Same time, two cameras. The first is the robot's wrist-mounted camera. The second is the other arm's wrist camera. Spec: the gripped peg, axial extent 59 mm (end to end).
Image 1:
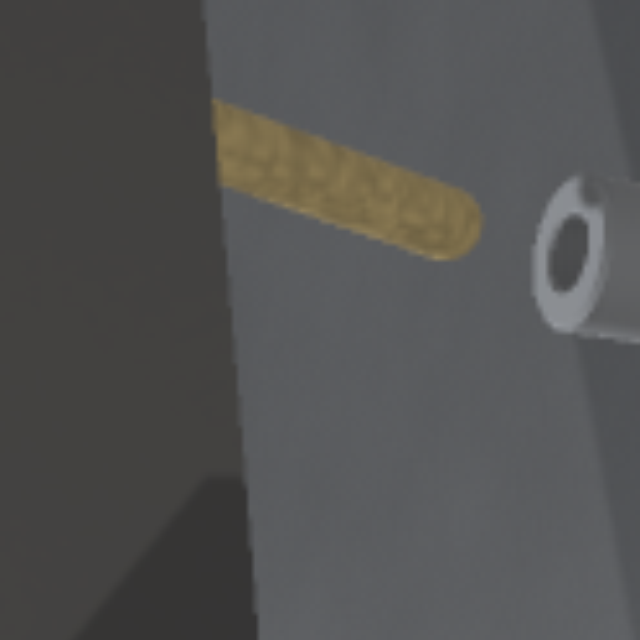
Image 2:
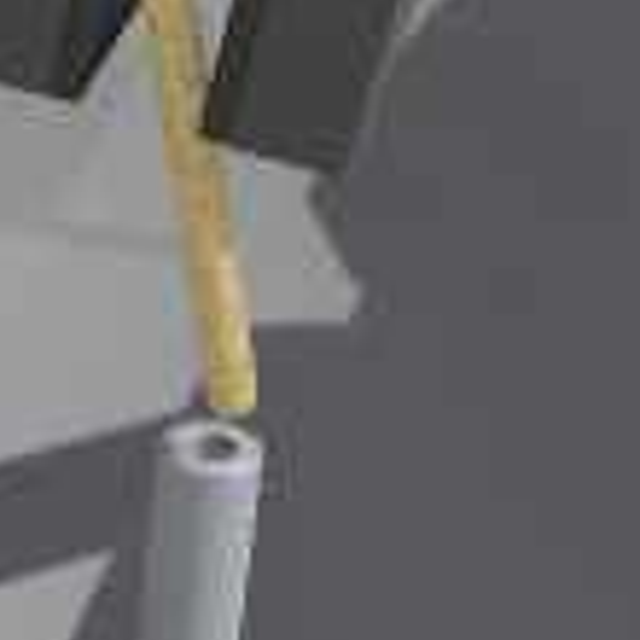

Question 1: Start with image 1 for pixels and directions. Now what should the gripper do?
Tilt the gripped peg's rear end 8° toward the bottom of the picture and 13° away from the viewer, pivoting on its tip. Move the gripped peg 3.1 mm toward the viewer. Then slide it straight in.
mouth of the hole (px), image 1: (567, 251)
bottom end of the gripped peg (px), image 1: (472, 232)
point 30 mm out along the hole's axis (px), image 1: (75, 166)
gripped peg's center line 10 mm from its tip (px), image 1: (339, 185)
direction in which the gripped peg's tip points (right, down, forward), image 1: [0.84, 0.34, 0.41]
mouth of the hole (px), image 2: (210, 444)
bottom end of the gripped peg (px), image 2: (235, 415)
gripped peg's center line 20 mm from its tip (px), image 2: (200, 199)
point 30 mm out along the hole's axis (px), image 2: (245, 130)
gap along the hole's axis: 4.7 mm
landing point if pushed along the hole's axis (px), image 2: (230, 461)
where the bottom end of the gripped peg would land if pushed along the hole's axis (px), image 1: (543, 244)
